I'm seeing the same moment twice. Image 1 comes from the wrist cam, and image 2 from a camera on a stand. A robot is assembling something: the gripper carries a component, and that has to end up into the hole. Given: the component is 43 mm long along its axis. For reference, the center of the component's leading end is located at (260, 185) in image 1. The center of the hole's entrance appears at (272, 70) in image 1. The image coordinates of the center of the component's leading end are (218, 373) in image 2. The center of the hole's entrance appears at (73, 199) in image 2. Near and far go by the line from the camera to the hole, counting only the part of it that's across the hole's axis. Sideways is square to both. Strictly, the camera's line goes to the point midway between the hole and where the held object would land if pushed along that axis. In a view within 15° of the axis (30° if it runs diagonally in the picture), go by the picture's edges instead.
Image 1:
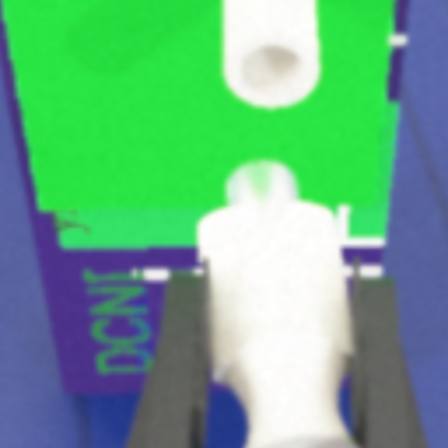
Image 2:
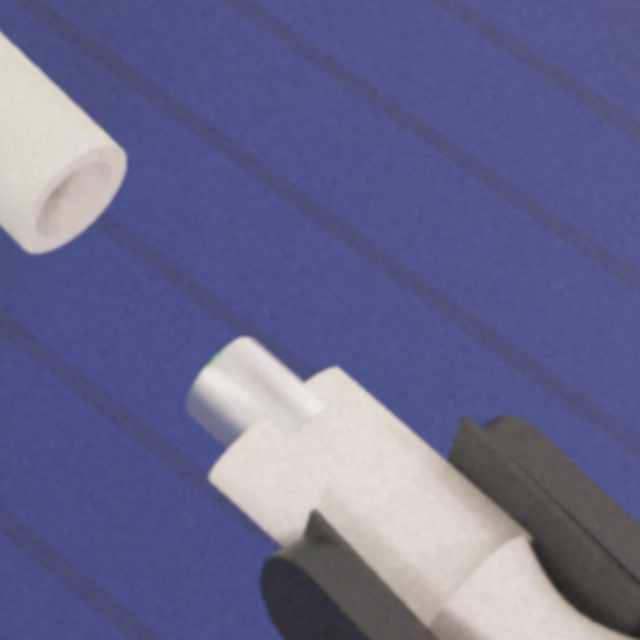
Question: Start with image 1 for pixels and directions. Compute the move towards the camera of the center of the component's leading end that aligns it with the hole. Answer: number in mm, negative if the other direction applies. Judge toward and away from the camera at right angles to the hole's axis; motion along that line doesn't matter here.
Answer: 0.4
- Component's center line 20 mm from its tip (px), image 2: (386, 522)
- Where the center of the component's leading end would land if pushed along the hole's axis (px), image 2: (55, 212)
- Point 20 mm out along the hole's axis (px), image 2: (218, 341)

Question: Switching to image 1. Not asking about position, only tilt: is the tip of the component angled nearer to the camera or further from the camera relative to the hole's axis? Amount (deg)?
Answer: 2 deg nearer

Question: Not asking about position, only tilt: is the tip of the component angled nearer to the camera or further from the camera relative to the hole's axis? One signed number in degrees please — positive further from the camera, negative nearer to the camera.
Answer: -2

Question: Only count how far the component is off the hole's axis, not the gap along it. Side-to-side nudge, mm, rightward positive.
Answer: 2.1 mm

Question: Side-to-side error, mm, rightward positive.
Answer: -2.1 mm
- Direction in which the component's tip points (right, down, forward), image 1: [-0.14, -0.78, 0.61]

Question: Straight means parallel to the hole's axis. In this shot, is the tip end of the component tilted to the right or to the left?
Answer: It's tilted to the left.

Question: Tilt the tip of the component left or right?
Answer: Right
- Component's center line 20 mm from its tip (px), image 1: (277, 305)
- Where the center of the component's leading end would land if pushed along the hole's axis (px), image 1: (257, 73)
